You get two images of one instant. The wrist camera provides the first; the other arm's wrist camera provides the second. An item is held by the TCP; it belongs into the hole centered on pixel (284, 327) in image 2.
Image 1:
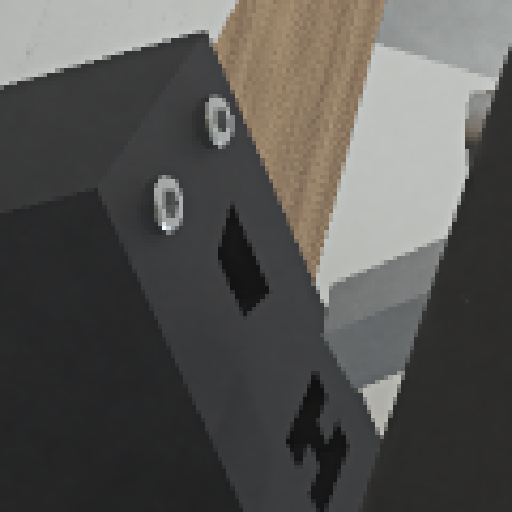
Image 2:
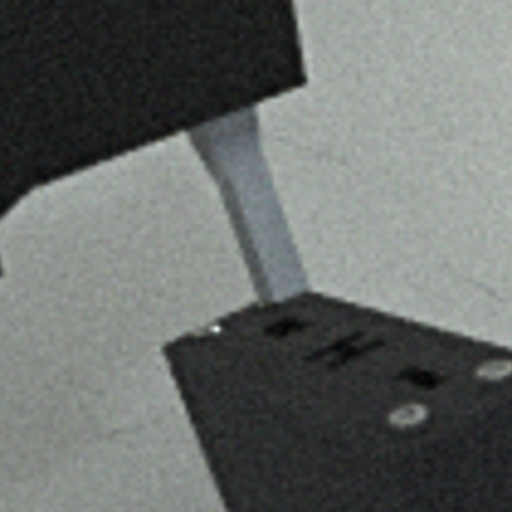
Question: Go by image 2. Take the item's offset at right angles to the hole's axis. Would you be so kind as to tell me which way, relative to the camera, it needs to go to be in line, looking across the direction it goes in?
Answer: Away from the camera
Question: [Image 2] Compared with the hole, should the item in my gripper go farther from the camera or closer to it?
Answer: It should go farther from the camera.
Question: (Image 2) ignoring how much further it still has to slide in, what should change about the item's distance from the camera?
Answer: make it farther
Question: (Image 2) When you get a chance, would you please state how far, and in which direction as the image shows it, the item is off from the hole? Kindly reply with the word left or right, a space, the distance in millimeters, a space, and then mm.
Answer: right 1.1 mm
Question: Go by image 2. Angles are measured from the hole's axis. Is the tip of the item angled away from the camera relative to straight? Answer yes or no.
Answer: no
